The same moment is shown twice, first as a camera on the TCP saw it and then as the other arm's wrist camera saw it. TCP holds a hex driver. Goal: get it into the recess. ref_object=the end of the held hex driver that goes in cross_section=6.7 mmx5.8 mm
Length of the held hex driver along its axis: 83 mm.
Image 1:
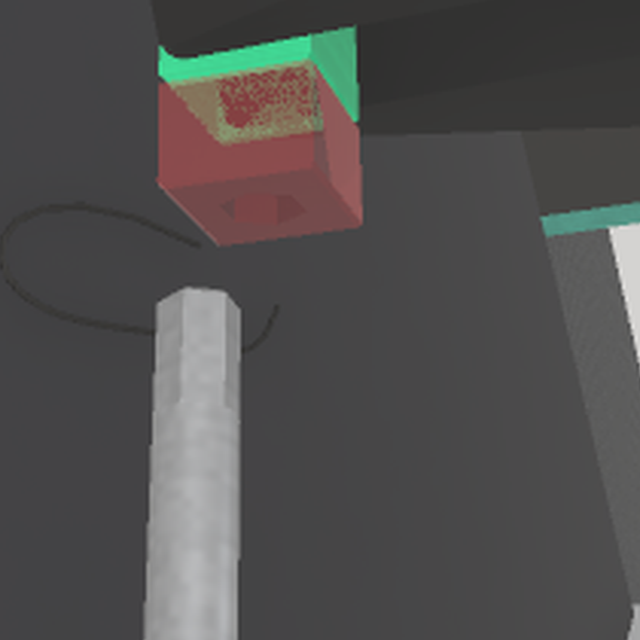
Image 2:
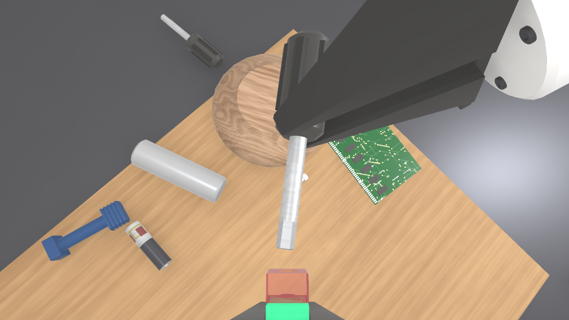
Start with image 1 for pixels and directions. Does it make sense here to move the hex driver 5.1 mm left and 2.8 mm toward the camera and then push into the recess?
Not yet. That move goes the wrong way. Tilt the hex driver's back end 7° away from the camera, pivoting on its tip. Shift the hex driver 5.1 mm right and 2.8 mm toward the camera. Then push it straight in.
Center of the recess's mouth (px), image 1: (263, 209)
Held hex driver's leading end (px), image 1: (199, 302)
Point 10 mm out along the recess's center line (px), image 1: (264, 328)
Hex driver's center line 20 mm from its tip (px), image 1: (193, 545)
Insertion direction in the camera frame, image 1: [-0.01, -0.92, 0.40]
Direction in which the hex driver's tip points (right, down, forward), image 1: [0.00, -0.86, 0.52]
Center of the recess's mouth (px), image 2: (287, 270)
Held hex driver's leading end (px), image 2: (284, 248)
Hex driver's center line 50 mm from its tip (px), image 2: (301, 116)
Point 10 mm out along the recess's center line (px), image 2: (287, 240)
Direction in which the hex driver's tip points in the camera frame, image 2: [-0.13, 0.98, -0.17]
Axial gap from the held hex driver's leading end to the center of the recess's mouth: 6.8 mm
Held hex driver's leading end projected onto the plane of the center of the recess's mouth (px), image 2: (284, 268)
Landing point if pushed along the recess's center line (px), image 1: (199, 222)
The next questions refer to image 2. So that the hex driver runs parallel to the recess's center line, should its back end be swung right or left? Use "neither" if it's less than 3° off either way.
Left
